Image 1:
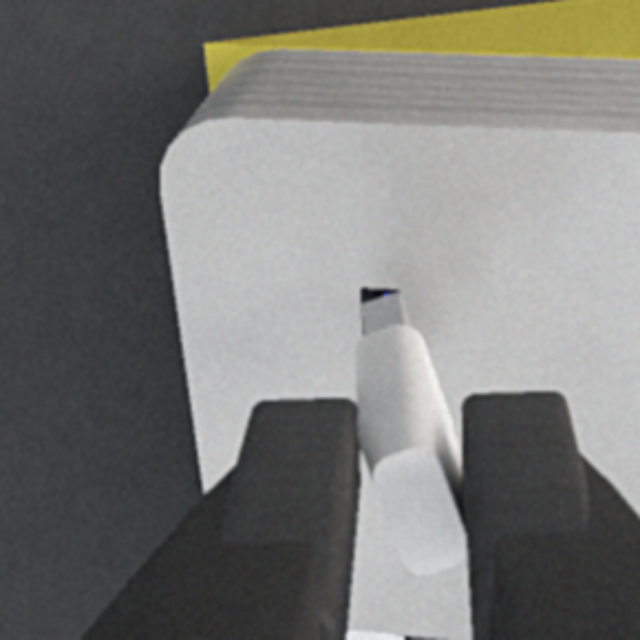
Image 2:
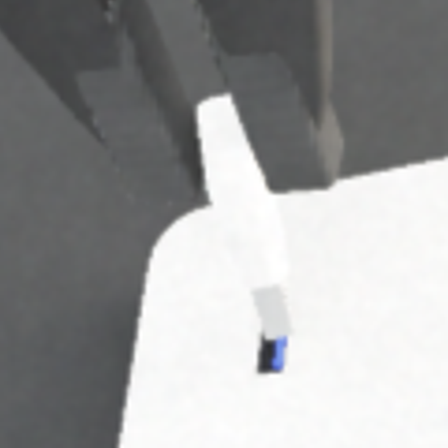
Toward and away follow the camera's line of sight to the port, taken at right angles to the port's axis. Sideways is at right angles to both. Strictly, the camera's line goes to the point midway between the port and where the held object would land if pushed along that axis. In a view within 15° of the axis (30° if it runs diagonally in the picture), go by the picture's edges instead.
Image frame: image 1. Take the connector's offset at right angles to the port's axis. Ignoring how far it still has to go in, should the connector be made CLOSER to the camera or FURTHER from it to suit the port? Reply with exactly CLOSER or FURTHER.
FURTHER

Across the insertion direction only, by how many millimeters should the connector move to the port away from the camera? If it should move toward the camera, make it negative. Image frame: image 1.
+2.6 mm

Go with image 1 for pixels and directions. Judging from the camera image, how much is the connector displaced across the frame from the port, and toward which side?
2.0 mm toward the right

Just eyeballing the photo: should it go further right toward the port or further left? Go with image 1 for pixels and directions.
It should go further left.

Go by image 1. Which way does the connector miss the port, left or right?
right

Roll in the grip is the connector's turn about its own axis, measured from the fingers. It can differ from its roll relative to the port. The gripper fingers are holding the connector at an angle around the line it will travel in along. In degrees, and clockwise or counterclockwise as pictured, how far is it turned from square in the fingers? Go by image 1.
17 degrees, counterclockwise

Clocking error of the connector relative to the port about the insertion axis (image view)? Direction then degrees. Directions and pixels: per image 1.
CCW 16 deg

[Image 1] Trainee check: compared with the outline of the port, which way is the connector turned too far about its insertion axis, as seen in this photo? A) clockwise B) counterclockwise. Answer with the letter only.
B

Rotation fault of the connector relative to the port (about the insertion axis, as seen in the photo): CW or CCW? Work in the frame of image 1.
CCW

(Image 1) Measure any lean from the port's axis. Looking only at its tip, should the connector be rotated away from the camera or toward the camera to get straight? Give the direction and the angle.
Toward the camera, 16°

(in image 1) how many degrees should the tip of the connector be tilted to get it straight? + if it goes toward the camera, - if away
+16°

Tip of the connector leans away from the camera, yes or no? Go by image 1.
Yes

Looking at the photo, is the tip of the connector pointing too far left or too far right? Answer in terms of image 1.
It's pointing too far left.
